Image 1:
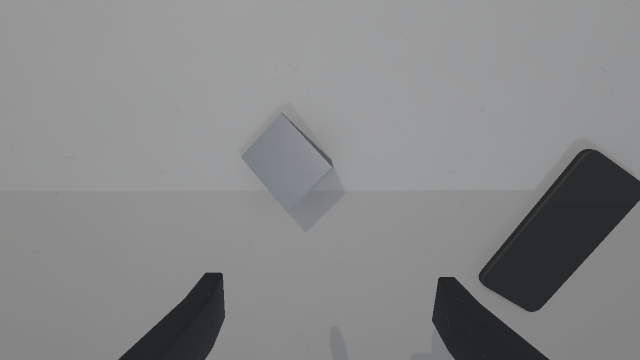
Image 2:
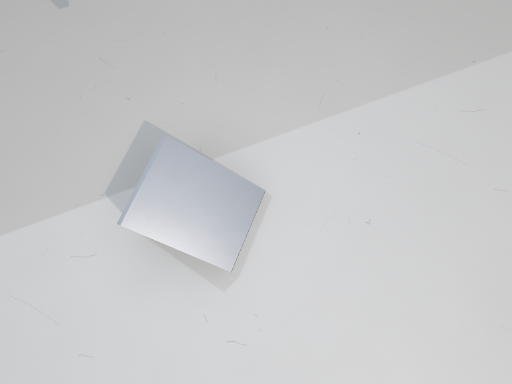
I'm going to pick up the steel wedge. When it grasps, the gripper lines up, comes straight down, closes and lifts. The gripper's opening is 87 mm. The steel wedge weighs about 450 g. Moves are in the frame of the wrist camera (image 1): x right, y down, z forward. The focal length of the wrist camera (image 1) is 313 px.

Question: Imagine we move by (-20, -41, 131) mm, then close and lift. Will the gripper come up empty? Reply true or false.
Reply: true

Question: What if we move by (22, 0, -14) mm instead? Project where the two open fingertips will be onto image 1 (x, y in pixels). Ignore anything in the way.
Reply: (272, 310) and (507, 314)

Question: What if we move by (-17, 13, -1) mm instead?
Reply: (180, 329) and (394, 332)
